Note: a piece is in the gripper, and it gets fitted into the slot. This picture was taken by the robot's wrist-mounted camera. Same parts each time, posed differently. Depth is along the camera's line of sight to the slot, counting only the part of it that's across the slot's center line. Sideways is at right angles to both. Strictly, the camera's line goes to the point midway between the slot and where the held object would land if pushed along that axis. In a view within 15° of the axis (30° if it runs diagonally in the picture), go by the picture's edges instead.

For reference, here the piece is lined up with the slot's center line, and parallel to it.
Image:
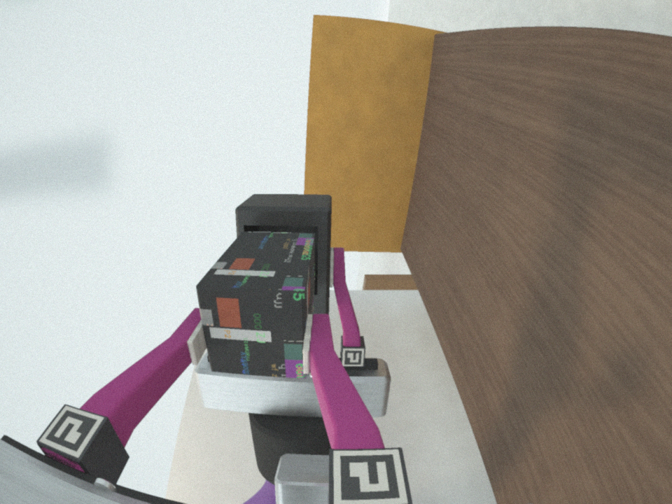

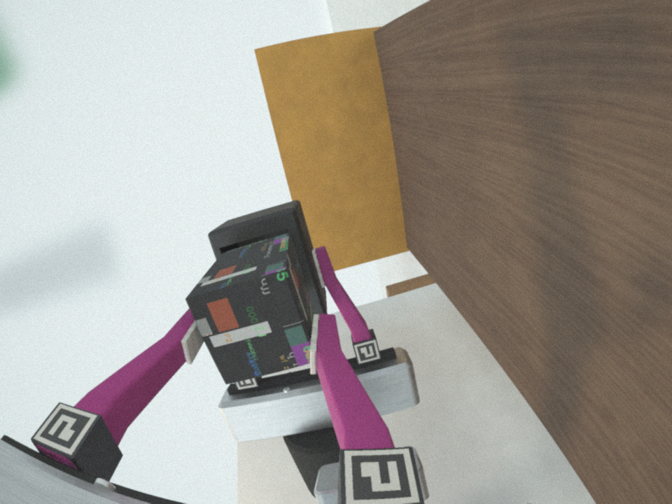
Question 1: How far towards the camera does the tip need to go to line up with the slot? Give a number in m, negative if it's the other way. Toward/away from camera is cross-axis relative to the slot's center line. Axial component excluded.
-0.0013

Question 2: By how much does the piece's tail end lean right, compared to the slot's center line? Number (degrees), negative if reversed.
3

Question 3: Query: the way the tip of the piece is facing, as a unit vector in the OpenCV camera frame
[-0.12, -0.24, 0.96]

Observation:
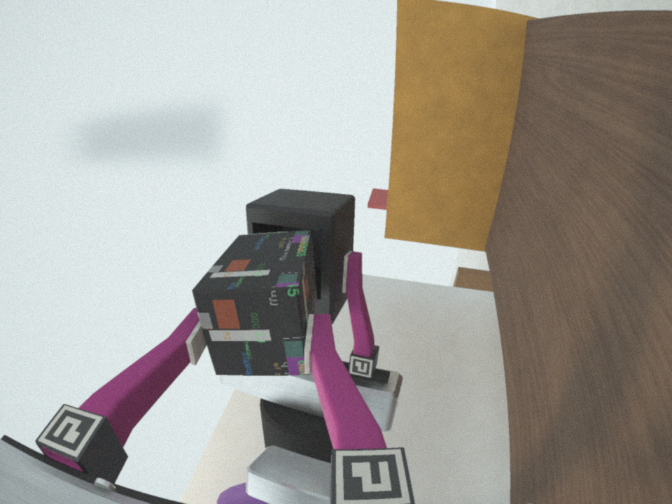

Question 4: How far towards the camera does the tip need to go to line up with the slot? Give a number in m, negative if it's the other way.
0.0010

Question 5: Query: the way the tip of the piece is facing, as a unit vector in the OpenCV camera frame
[-0.01, -0.34, 0.94]

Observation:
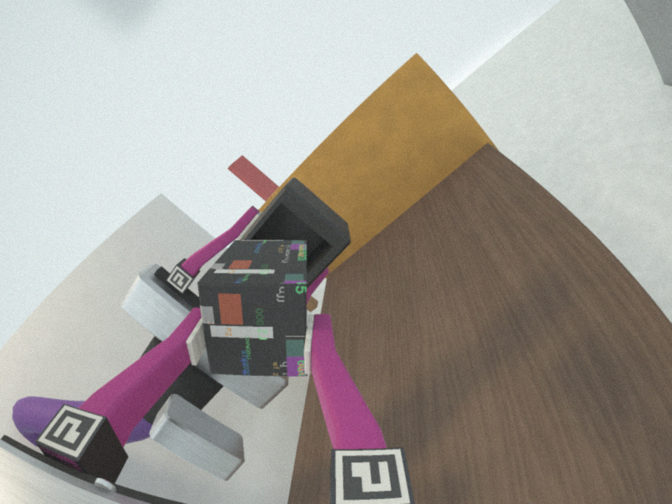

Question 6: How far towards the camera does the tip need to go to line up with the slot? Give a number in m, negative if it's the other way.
0.0068

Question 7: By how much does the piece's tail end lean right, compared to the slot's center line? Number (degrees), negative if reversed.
2

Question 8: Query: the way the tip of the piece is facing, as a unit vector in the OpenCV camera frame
[-0.08, -0.26, 0.96]
